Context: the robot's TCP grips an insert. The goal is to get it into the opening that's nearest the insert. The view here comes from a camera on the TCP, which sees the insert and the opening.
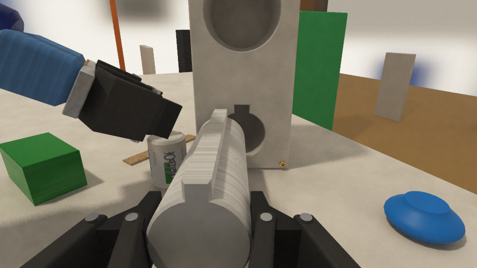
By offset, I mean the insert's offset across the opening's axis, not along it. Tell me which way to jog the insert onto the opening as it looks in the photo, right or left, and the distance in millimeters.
Right, 18 millimeters
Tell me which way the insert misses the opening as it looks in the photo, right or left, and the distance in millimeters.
Left, 18 millimeters
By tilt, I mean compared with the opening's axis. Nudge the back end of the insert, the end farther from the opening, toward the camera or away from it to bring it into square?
Away from it
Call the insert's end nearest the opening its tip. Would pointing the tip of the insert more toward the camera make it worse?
No
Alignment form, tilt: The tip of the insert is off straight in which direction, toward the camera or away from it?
The tip is off straight by 5° away from the camera.
